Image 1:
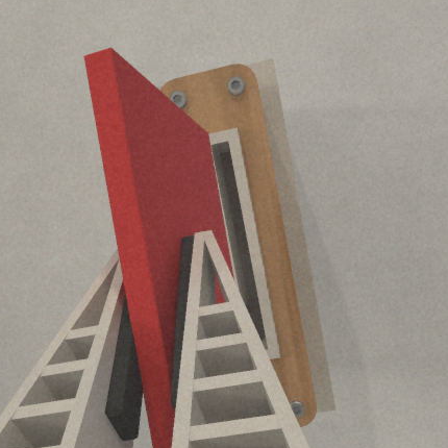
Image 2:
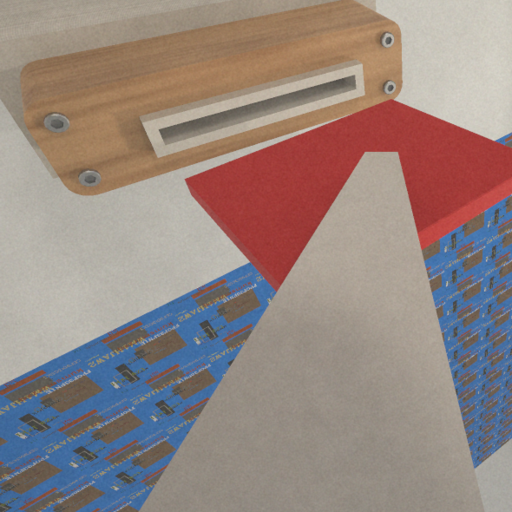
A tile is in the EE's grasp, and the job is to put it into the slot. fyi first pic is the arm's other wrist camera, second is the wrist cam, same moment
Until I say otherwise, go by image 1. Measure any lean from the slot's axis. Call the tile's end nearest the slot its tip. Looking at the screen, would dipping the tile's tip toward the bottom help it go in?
No

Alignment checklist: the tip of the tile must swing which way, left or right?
left

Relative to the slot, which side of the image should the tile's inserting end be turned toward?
Left

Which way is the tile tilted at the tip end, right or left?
Right

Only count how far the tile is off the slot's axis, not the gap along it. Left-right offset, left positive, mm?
2 mm

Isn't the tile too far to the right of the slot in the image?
No

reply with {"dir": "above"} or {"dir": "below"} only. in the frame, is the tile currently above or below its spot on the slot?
{"dir": "below"}
